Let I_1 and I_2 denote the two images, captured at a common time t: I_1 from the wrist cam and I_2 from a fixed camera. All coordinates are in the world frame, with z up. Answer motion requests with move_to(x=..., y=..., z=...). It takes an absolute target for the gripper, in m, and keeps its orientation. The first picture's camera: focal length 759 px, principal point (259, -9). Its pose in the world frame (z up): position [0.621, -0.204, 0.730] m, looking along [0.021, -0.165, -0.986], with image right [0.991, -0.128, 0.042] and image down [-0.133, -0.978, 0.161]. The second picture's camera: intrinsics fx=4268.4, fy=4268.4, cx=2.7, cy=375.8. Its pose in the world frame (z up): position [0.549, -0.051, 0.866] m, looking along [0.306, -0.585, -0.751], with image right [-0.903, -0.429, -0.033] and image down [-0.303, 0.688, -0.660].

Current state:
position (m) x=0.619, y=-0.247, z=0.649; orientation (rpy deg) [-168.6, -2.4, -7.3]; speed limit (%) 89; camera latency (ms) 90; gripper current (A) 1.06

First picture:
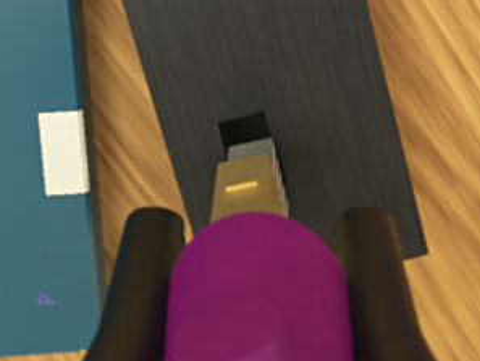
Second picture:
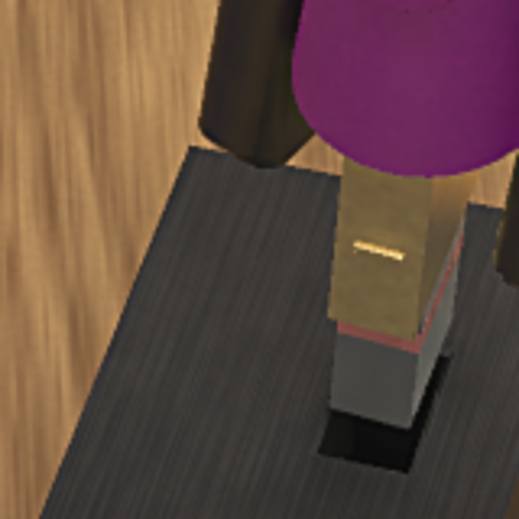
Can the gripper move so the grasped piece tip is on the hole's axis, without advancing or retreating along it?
move_to(x=0.618, y=-0.244, z=0.649)
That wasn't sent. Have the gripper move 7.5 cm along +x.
move_to(x=0.694, y=-0.247, z=0.649)
